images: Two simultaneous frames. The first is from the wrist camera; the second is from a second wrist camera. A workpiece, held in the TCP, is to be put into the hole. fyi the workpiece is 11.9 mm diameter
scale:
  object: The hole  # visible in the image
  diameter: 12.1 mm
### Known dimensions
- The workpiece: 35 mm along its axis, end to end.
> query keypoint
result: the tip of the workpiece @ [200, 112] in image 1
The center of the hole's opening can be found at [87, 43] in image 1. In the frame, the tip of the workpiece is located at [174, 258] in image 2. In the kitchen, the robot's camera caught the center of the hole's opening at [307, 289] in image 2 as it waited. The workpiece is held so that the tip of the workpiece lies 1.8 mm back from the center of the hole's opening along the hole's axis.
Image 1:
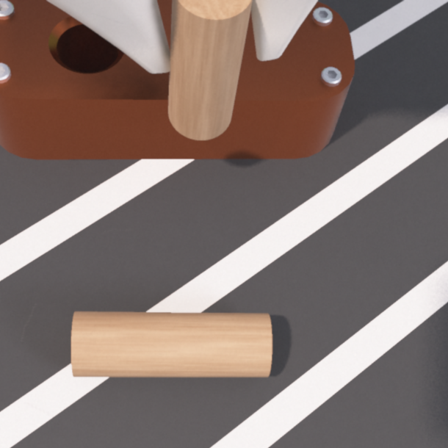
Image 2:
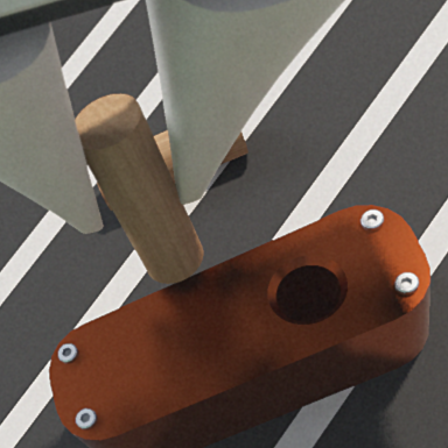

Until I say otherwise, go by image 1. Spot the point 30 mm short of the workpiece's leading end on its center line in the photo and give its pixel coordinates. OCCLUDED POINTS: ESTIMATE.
[211, 9]
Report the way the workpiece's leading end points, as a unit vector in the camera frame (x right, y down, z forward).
[-0.12, 0.33, 0.94]
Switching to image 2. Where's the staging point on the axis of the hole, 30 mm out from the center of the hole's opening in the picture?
[281, 188]
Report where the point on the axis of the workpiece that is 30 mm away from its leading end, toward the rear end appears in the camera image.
[118, 146]
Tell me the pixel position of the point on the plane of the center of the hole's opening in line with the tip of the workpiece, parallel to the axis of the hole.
[177, 263]
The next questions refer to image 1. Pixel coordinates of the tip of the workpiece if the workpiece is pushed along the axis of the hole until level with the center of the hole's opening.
[199, 117]
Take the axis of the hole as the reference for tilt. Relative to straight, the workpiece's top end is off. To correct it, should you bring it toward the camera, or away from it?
away
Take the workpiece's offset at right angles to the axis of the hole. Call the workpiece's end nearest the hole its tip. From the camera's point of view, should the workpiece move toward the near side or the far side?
Toward the far side.
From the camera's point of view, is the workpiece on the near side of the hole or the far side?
The near side.
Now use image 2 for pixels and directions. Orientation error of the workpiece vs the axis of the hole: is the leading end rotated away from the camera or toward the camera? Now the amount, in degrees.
toward, 5°
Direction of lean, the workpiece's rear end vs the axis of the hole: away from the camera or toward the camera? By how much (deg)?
away, 5°
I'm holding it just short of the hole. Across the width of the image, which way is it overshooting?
To the left.
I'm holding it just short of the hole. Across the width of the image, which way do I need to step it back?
To the right.
